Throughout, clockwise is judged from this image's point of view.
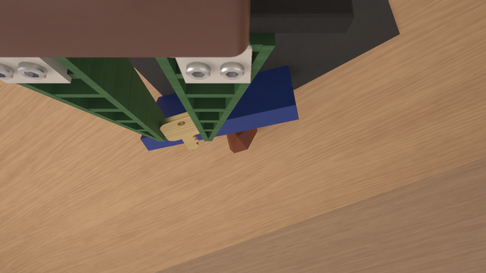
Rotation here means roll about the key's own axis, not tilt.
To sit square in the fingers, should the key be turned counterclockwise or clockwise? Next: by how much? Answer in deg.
clockwise, 18 degrees
